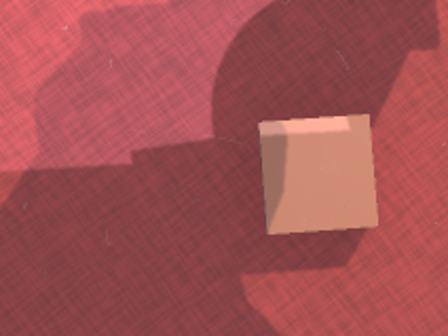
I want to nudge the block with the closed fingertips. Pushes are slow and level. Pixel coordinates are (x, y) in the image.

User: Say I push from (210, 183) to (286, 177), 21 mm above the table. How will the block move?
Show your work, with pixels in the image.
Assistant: In the image, it goes mostly right.
The center of mass is at (315, 176).
The push's line passes through the center of mass.
Pushing right, through the center of mass, slides it with almost no turn.
Answer: It slides along with almost no turn.
